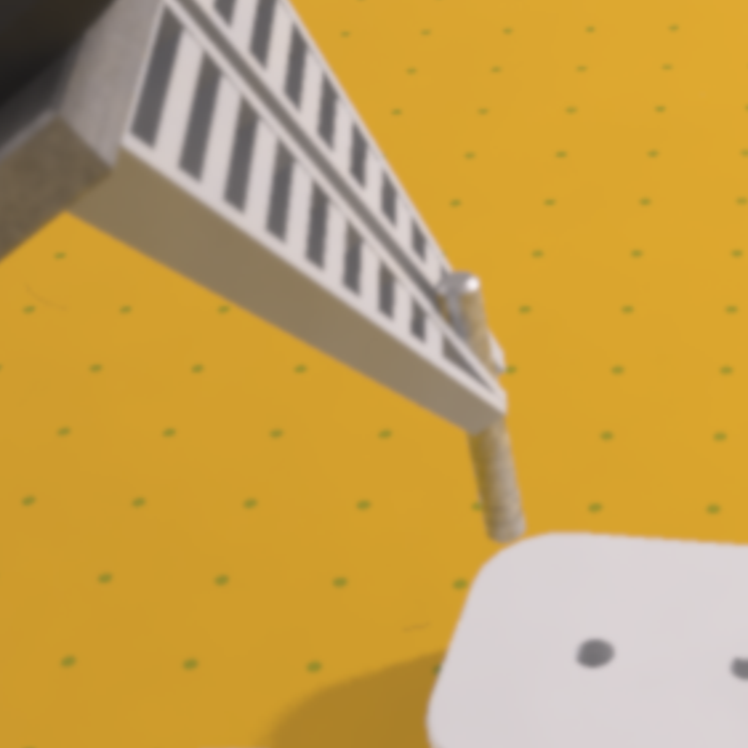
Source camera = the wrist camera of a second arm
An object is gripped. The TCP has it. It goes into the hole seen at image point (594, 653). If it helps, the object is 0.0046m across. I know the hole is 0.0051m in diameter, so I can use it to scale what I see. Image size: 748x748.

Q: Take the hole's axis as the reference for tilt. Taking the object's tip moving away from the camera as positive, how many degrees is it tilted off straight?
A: -3°
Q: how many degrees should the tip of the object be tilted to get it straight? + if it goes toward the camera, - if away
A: -3°
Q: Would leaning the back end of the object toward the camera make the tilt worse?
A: No
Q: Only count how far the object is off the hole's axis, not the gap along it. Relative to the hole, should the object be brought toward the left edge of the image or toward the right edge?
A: It should be brought toward the right edge.
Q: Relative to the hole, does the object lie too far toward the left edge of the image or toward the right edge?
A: It lies too far toward the left edge.
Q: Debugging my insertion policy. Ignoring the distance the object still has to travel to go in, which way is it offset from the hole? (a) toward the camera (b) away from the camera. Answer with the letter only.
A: b
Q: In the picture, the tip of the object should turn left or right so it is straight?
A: left
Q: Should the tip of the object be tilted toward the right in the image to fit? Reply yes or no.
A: no
